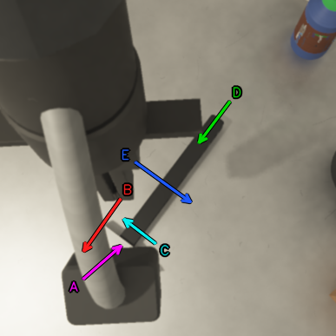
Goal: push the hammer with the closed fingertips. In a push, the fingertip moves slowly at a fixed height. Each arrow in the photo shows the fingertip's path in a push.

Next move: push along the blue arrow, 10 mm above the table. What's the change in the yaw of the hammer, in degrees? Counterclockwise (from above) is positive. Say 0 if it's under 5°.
-33
